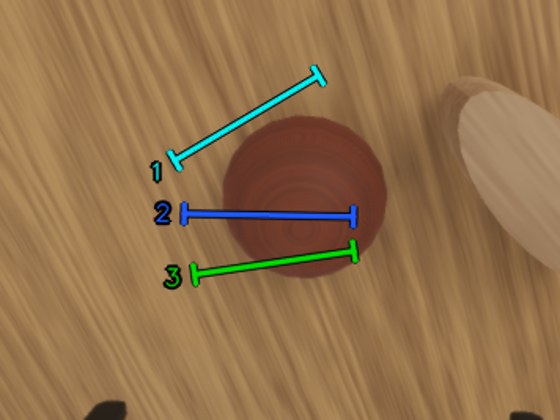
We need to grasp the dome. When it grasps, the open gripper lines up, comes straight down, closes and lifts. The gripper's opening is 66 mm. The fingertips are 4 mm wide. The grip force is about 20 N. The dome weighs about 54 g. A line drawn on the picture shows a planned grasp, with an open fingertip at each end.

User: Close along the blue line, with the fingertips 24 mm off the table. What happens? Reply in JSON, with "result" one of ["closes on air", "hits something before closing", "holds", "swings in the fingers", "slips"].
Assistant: {"result": "hits something before closing"}
